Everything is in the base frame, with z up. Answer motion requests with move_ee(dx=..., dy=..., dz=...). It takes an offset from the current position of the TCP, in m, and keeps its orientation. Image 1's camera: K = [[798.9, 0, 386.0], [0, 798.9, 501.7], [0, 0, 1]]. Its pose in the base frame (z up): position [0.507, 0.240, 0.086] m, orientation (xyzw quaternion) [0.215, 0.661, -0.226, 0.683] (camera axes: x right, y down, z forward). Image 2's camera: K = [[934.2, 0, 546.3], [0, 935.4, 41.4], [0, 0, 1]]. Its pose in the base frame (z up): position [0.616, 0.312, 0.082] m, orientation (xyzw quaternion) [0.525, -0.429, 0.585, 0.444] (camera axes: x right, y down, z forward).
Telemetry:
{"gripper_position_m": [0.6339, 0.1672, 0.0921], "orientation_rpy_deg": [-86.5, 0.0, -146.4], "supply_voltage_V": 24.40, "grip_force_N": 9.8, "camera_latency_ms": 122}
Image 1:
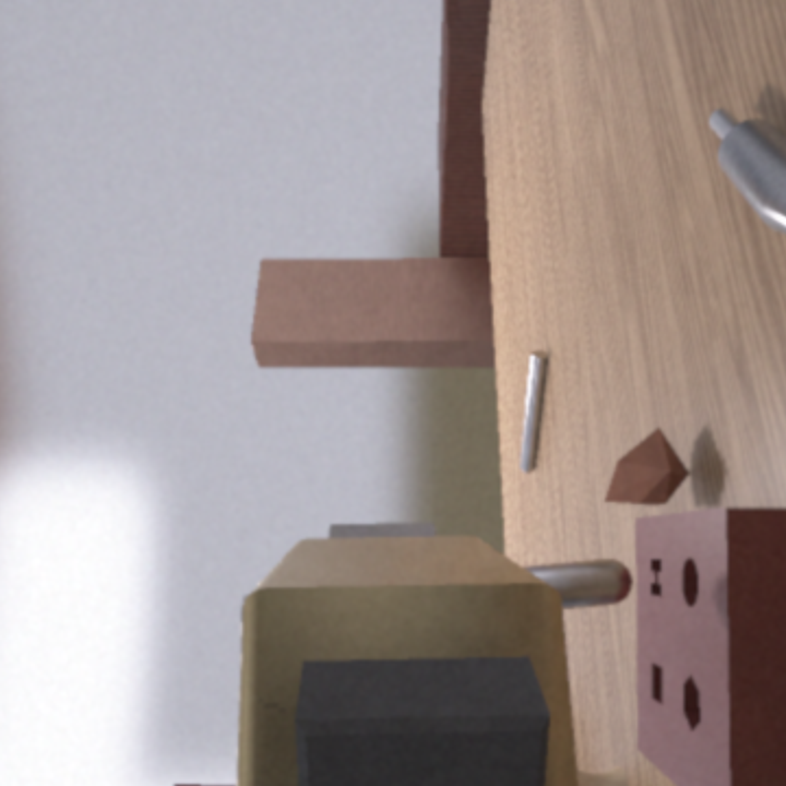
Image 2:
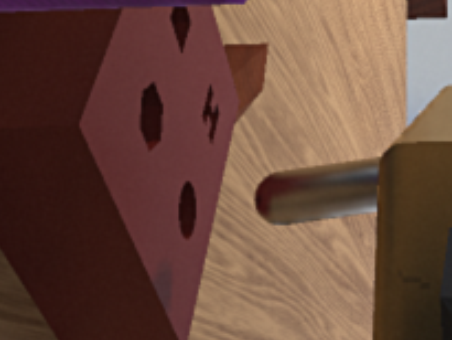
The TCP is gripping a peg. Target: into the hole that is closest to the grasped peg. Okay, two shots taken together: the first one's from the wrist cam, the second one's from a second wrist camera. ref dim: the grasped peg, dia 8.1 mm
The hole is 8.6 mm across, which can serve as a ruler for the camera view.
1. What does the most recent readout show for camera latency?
122 ms
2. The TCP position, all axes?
[0.6339, 0.1672, 0.0921]
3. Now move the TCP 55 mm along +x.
move_ee(dx=0.0550, dy=0.0000, dz=0.0000)
